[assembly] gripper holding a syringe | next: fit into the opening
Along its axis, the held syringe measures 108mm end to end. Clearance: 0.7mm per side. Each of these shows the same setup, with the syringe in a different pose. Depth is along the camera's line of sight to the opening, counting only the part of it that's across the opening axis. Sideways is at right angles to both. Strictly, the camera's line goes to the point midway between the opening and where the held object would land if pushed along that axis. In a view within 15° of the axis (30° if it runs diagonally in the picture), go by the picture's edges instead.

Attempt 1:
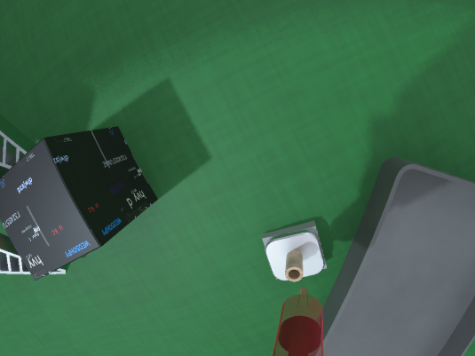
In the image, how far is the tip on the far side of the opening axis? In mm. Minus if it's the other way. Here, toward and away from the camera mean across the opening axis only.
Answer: 6.5
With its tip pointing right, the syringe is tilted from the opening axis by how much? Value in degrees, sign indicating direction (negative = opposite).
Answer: 3
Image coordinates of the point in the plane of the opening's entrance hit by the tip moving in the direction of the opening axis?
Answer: (303, 284)

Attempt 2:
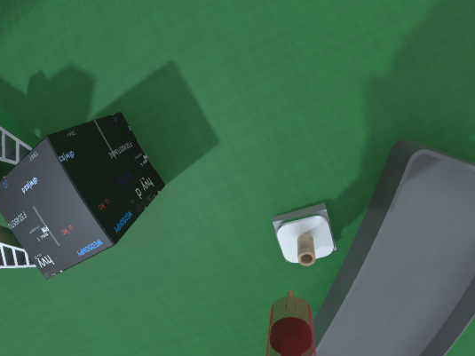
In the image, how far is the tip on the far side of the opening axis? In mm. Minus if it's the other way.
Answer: 13.3
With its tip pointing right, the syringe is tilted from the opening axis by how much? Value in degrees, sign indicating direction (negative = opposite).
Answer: -1
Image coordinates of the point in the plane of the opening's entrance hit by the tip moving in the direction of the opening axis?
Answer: (290, 279)

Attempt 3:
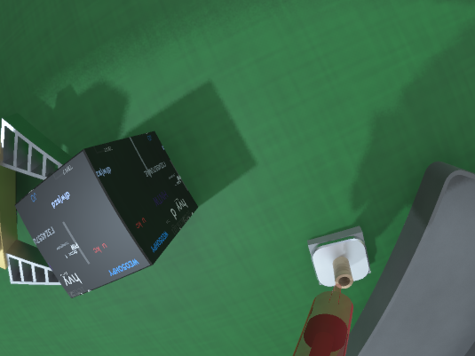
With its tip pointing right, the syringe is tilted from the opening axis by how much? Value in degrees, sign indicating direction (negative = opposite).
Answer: 12
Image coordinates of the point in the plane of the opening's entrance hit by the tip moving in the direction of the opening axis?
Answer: (337, 281)

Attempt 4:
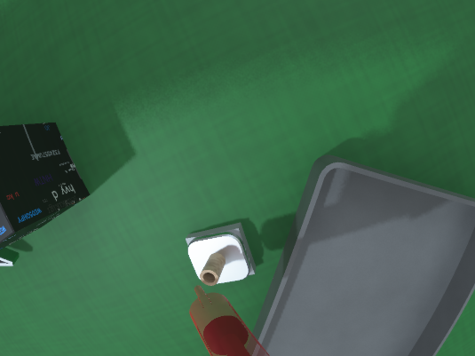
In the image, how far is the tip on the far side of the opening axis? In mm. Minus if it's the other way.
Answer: 6.9
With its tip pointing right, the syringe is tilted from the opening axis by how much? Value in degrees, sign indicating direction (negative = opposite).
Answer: -30
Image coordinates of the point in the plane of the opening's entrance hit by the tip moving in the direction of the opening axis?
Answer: (199, 285)

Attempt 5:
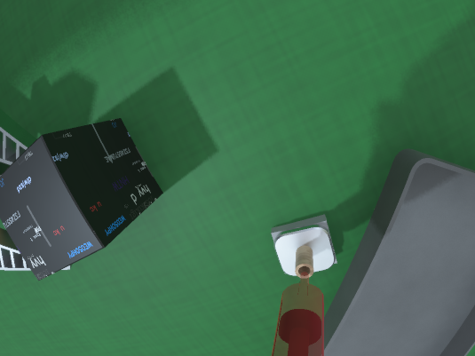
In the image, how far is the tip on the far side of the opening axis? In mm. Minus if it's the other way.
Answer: 0.4
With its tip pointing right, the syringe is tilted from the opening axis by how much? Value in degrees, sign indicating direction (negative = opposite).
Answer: 3
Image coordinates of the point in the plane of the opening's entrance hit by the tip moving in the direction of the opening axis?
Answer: (304, 271)

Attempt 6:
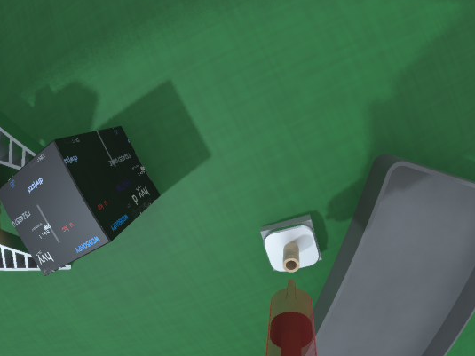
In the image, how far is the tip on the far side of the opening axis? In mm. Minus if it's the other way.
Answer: 0.0
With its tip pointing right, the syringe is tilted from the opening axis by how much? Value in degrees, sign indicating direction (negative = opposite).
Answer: 0
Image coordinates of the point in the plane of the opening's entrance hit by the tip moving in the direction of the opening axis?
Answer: (291, 265)
